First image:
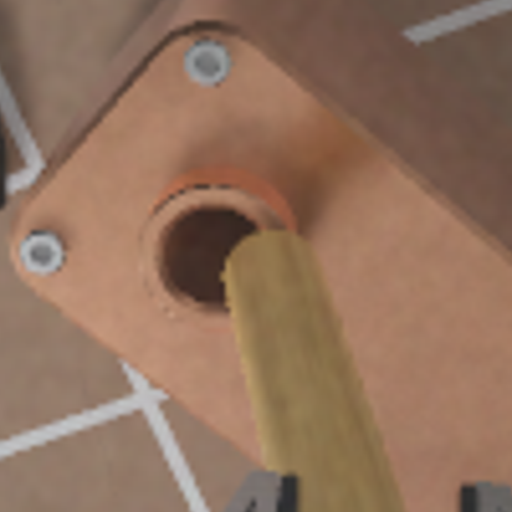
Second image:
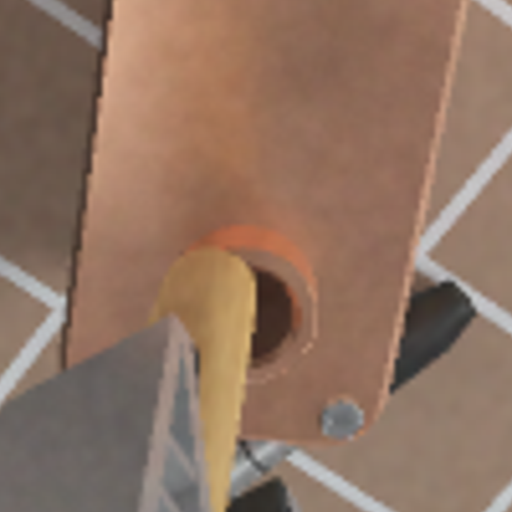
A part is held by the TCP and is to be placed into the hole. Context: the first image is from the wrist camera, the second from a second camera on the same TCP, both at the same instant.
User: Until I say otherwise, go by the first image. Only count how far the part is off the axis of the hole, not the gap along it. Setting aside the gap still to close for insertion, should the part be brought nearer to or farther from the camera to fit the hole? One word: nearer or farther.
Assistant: farther

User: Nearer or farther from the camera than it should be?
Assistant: nearer

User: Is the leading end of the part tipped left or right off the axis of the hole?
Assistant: left

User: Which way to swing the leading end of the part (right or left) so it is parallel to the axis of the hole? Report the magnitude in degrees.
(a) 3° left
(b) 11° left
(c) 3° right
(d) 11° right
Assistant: d

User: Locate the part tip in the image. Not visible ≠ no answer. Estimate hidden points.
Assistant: (271, 270)

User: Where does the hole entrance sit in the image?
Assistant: (215, 259)

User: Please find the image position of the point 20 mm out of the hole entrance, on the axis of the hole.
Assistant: (196, 324)

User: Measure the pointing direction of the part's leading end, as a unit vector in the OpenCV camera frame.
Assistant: [-0.21, -0.42, 0.88]

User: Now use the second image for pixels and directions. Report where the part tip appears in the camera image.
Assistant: (209, 291)

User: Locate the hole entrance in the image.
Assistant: (243, 317)

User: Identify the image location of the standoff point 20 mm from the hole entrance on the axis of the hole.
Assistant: (246, 395)

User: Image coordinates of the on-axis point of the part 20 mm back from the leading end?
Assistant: (198, 337)

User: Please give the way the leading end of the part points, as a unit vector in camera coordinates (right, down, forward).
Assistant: [0.03, -0.21, 0.98]

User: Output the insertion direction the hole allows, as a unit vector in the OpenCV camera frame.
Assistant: [-0.03, -0.38, 0.92]

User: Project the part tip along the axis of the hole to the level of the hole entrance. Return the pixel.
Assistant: (209, 275)

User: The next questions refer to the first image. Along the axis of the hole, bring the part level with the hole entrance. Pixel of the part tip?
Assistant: (274, 256)

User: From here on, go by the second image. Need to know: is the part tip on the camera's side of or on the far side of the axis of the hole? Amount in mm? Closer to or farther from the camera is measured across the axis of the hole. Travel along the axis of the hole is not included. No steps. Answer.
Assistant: camera's side, 5.4 mm
